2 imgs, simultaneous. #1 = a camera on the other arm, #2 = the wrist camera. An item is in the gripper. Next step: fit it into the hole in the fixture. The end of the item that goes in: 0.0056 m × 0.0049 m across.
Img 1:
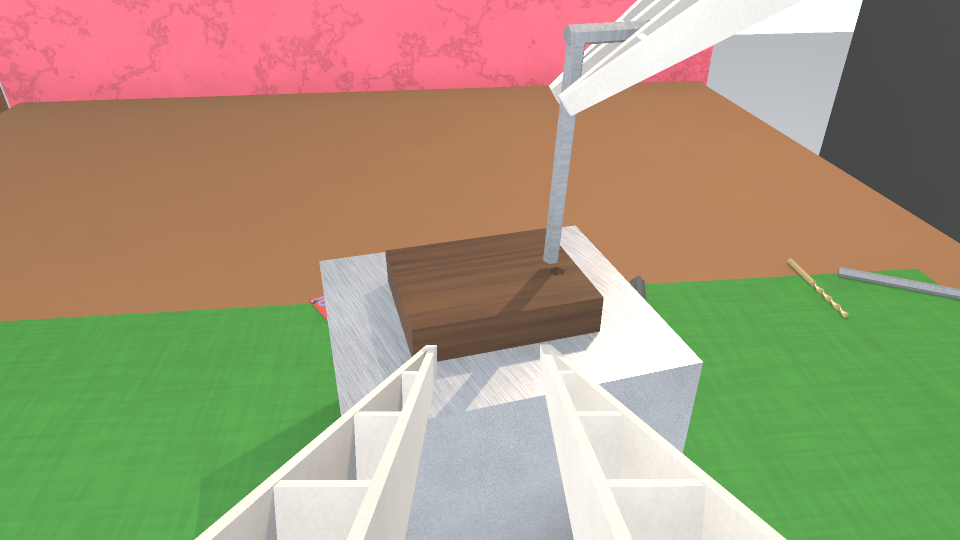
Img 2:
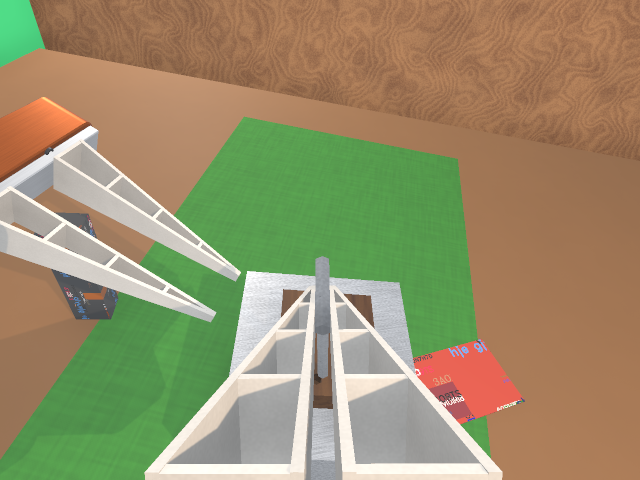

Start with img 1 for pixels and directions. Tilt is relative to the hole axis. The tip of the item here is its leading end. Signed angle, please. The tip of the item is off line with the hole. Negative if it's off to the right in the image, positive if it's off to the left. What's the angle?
3°

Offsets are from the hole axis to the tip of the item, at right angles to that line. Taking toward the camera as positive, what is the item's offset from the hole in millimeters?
-2 mm

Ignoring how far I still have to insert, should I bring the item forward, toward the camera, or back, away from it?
I should bring it forward.

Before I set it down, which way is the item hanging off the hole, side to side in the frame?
Left

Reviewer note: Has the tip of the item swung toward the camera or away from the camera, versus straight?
The tip has swung 6° away from the camera.

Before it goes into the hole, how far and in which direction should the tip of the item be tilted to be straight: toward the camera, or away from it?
6° toward the camera
